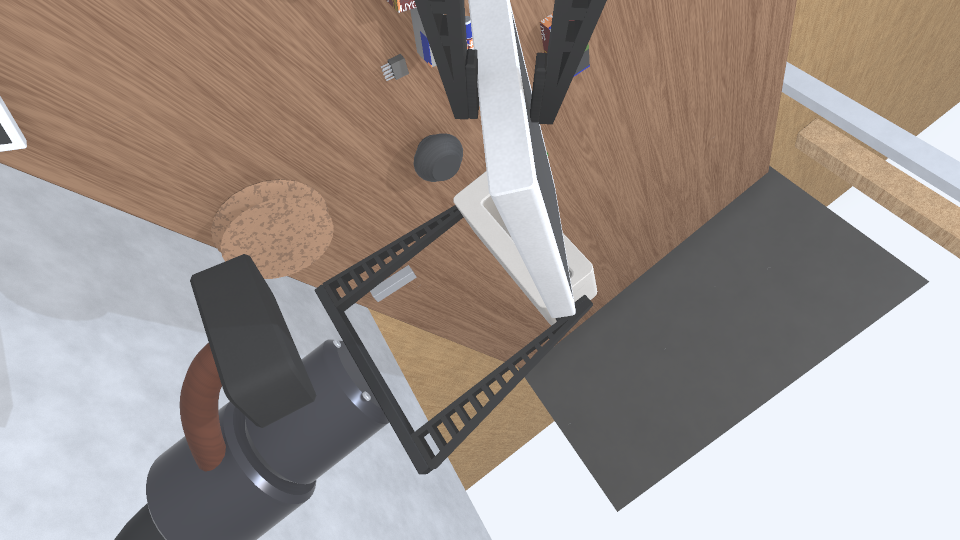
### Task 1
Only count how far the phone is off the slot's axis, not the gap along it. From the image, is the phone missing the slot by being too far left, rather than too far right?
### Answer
No
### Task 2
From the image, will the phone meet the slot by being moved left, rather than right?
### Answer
Yes
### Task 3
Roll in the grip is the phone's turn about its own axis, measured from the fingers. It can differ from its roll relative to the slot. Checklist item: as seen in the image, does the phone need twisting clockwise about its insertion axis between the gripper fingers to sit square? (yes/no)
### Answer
Yes
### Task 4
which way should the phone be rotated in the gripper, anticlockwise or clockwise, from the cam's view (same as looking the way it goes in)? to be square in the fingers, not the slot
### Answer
clockwise
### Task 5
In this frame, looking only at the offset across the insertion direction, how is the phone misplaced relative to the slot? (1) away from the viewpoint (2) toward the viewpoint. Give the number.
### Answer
2
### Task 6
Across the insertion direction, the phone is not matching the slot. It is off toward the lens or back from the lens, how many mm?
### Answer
Toward the lens, 24 mm.
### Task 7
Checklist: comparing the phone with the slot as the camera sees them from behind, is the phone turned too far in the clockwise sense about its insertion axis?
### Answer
Yes
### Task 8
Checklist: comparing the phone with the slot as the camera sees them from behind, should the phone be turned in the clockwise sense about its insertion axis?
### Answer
No
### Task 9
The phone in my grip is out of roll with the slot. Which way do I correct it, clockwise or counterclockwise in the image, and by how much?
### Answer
Counterclockwise, by 30°.
